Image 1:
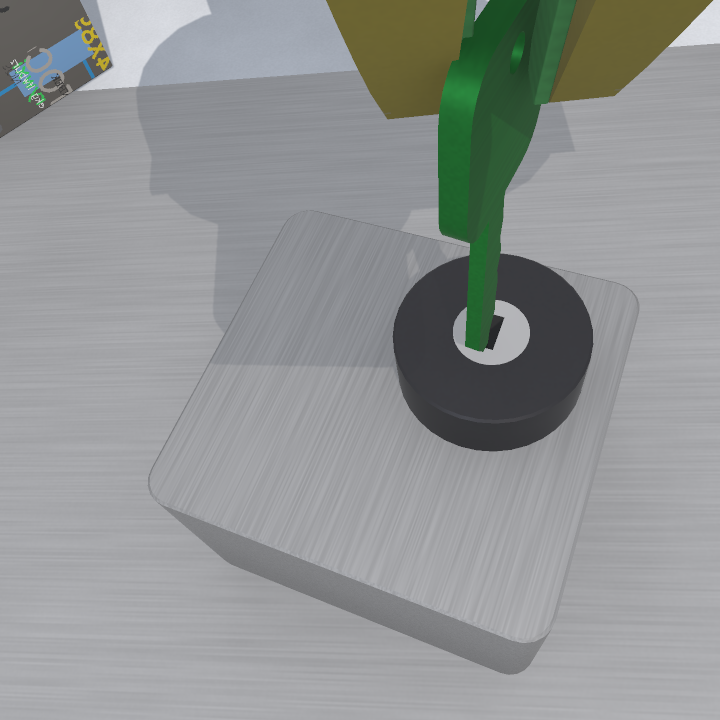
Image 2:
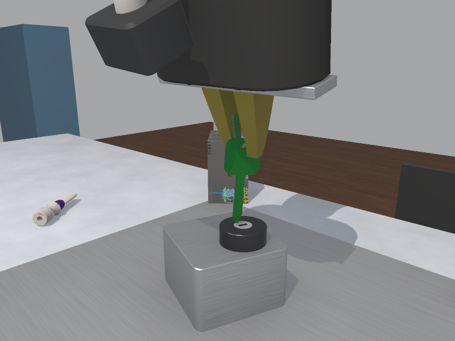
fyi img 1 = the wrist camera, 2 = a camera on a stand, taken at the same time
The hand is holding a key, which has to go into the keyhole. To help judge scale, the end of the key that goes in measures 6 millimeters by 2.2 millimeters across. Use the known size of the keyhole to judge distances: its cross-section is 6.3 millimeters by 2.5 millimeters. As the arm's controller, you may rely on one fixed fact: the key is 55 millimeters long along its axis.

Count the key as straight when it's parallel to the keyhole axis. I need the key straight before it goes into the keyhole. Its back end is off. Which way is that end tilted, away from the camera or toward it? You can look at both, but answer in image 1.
Away from the camera.

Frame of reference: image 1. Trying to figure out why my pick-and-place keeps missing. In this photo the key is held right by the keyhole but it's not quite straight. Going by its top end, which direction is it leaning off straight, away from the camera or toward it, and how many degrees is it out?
Away from the camera, 4.7°

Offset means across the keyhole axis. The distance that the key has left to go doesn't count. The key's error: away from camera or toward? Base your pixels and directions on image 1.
Toward the camera.

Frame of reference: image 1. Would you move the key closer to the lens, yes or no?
No

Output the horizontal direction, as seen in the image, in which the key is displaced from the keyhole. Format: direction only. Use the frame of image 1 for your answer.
left

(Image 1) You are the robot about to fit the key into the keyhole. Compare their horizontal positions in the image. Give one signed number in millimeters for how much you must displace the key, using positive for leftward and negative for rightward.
-1.8 mm

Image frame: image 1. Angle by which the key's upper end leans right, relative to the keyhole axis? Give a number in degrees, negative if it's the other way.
1.5

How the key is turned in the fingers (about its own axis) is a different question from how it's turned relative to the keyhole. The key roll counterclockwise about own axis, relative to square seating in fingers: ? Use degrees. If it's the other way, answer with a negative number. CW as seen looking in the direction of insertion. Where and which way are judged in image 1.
-29.5
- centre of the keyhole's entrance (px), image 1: (491, 331)
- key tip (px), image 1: (478, 345)
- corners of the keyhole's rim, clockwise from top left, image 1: (489, 313), (504, 317), (492, 350), (477, 345)
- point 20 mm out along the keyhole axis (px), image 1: (495, 255)
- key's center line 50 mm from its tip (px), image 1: (501, 54)
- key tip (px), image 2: (236, 222)
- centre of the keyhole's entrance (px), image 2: (243, 224)
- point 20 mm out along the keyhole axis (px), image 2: (243, 196)
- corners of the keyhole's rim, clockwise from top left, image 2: (237, 225), (246, 223), (248, 224), (239, 226)
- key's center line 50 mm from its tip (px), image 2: (243, 146)
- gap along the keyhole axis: 2.4 mm
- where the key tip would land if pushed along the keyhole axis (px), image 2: (236, 225)
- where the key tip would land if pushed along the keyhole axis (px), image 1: (478, 352)
